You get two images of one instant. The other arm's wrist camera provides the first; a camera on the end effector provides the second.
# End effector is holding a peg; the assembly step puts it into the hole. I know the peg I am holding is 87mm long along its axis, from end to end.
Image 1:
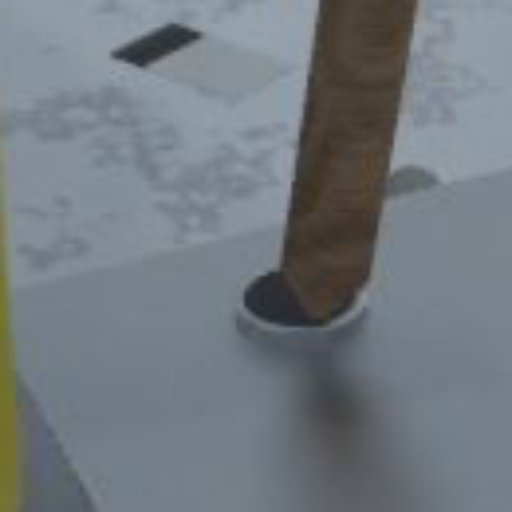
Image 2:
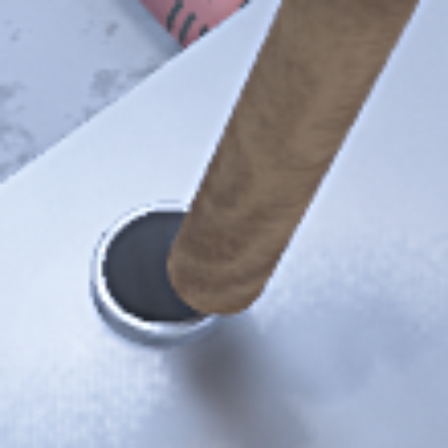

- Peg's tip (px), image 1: [318, 312]
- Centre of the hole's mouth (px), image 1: [299, 295]
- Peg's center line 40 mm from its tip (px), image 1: [364, 30]
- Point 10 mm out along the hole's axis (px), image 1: [296, 226]
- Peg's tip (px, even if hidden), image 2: [203, 296]
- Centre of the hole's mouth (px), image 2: [166, 265]
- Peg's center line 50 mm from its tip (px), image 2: [334, 30]
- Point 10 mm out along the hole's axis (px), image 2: [169, 217]
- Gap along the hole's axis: 0.1 cm
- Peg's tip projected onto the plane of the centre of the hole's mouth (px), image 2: [203, 301]
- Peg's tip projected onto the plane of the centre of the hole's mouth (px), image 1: [318, 319]
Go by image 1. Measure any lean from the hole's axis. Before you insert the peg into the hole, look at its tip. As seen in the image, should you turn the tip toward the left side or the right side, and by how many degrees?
The right side, 10 degrees
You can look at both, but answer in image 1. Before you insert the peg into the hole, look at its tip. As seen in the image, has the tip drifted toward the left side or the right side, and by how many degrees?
The left side, 10 degrees
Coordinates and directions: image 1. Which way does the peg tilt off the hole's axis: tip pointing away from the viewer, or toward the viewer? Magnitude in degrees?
Away, 5°
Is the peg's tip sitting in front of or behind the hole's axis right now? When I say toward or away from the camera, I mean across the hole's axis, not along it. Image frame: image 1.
In front
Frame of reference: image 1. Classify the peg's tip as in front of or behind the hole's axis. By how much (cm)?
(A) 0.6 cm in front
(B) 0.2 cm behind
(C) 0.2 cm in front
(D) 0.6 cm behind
A
